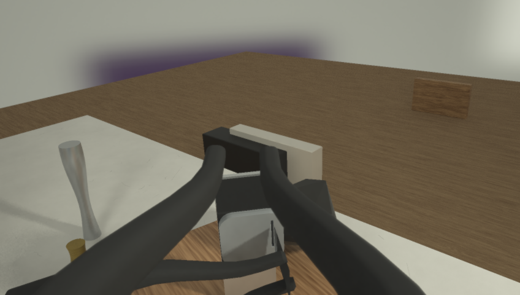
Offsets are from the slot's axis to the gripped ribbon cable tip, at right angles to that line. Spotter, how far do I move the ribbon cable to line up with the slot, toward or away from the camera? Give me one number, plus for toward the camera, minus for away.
+3.5 mm

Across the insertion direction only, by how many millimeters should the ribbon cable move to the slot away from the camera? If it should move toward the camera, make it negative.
-3.5 mm

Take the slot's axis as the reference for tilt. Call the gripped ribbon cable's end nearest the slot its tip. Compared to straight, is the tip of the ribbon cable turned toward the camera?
No

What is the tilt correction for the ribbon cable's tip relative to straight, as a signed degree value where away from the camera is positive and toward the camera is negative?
-6°

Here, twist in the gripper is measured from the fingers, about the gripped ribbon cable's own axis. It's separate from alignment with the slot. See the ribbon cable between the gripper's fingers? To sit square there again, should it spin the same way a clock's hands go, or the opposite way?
It should spin the opposite way to a clock's hands, by 15°.

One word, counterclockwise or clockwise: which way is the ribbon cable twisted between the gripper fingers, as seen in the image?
clockwise

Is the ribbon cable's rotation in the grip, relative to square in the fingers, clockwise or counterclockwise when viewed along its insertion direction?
Clockwise
